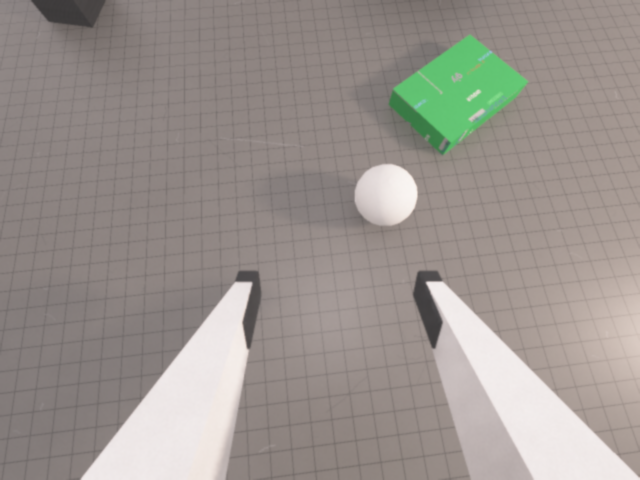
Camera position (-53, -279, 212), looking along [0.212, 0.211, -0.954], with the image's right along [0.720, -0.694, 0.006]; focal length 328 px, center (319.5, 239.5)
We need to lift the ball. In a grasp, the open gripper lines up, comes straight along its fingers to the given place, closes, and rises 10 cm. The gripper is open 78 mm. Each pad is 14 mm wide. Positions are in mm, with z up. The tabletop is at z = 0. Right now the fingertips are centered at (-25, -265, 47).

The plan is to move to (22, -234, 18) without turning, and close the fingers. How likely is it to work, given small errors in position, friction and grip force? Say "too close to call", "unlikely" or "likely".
too close to call
